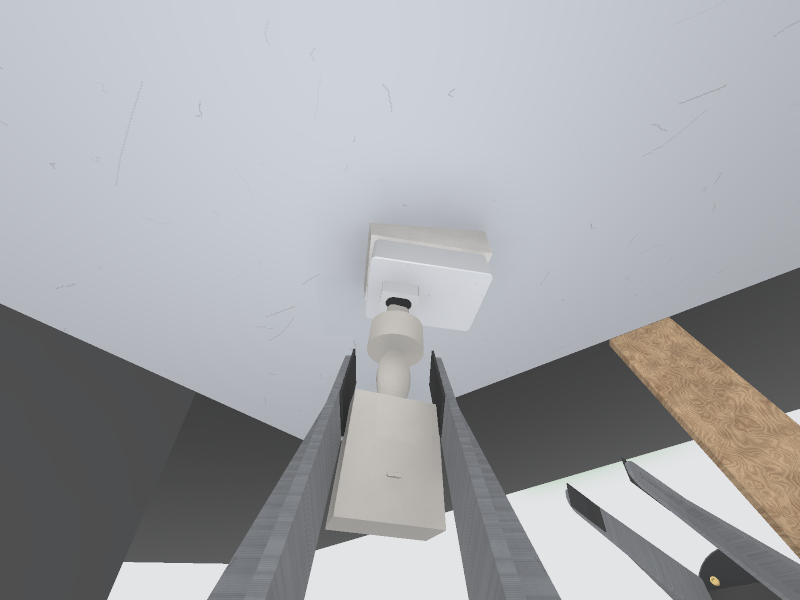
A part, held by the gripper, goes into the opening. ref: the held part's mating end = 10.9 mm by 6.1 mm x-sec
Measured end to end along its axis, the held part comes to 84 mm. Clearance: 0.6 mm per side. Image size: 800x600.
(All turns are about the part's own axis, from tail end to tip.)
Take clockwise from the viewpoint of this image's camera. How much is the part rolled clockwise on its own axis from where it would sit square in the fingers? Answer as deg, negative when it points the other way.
15
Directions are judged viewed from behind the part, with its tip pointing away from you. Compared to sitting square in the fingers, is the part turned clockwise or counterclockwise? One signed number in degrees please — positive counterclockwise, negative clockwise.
-15
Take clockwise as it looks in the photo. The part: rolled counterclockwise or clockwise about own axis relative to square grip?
clockwise
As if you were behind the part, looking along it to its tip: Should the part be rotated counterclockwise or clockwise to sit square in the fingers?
counterclockwise
